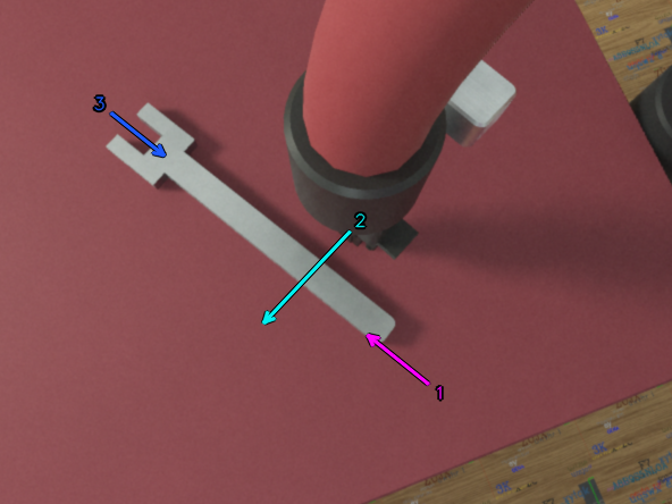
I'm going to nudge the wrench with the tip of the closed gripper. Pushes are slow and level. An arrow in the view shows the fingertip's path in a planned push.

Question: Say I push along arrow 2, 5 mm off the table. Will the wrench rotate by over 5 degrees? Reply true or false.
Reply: true
